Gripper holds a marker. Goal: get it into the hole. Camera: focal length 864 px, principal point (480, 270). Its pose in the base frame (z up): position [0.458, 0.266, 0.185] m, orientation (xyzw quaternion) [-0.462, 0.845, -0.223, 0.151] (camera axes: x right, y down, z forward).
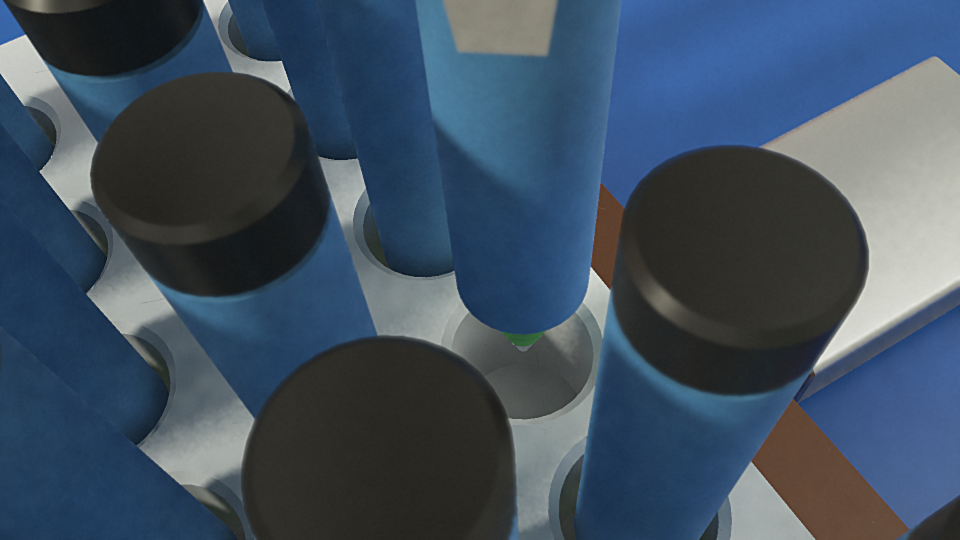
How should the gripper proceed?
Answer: It's lined up and straight, so push it straight in.
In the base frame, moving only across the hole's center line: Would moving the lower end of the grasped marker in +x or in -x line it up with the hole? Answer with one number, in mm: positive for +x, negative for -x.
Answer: 1
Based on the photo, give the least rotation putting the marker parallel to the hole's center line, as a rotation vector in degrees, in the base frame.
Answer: [0, 0, 0]
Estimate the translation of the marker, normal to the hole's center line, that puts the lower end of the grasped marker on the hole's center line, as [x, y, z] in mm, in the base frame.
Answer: [1.3, -0.6, 0.0]
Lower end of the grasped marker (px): (523, 346)
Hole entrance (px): (521, 347)
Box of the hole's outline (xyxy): [450, 286, 593, 415]
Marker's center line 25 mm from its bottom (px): (522, 264)
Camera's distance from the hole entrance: 14.2 cm
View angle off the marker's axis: 26°
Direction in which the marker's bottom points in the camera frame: [0.05, 0.52, 0.85]
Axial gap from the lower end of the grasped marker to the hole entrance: 4 mm
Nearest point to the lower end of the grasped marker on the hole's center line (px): (521, 338)
